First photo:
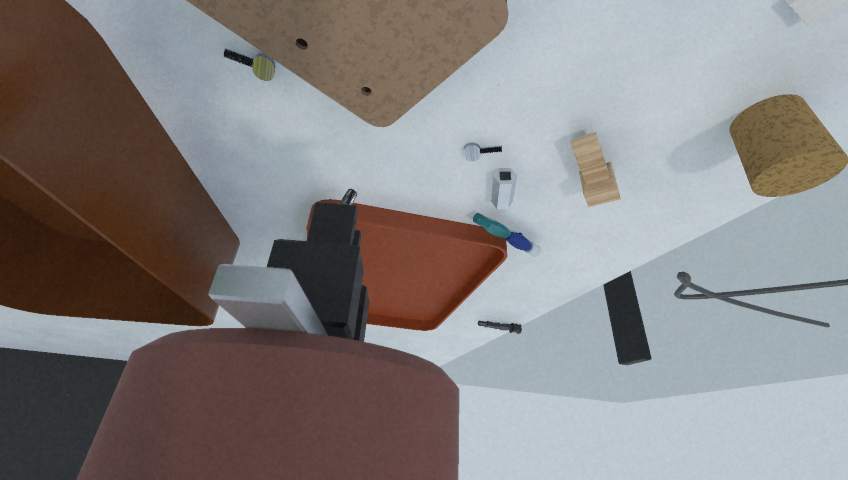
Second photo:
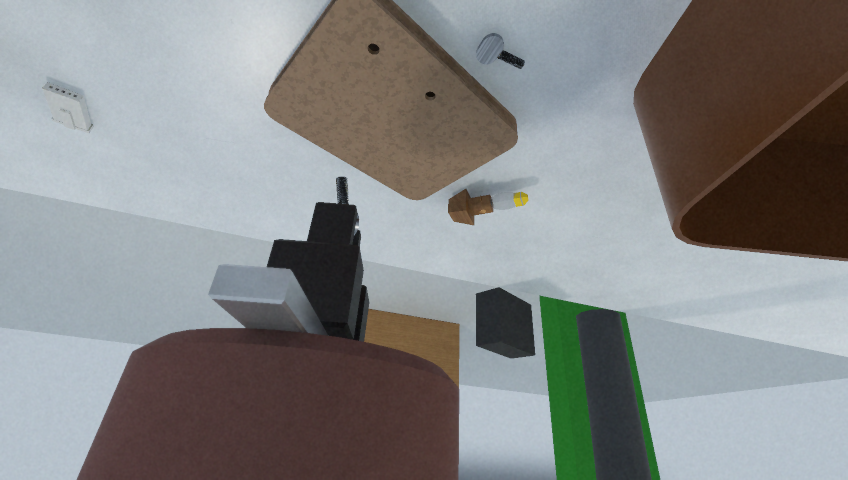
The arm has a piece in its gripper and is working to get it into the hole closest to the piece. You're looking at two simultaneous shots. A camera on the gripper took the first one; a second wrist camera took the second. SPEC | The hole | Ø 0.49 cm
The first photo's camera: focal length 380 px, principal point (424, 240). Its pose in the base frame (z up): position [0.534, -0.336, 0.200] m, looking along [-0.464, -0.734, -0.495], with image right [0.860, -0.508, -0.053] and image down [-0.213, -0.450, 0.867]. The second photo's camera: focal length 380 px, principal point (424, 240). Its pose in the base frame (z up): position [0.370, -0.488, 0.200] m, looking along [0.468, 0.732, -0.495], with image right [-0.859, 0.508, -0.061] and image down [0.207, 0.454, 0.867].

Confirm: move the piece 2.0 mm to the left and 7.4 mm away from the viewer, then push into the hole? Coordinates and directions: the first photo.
No. Tilt the piece's tail end 14° to the right and 11° away from the viewer, pivoting on its leading end. Then make that move, and slide it straight in.
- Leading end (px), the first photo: (352, 192)
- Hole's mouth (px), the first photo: (366, 91)
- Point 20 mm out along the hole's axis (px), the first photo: (360, 122)
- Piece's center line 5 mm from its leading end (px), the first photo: (347, 201)
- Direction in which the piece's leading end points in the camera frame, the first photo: [0.23, -0.70, 0.68]
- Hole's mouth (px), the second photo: (373, 49)
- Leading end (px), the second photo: (341, 178)
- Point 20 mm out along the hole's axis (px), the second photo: (367, 81)
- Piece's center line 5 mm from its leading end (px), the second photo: (342, 191)
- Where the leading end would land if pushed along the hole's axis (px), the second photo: (366, 63)
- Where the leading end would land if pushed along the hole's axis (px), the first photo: (372, 79)
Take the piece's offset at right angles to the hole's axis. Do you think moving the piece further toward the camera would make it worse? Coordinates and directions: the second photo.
No
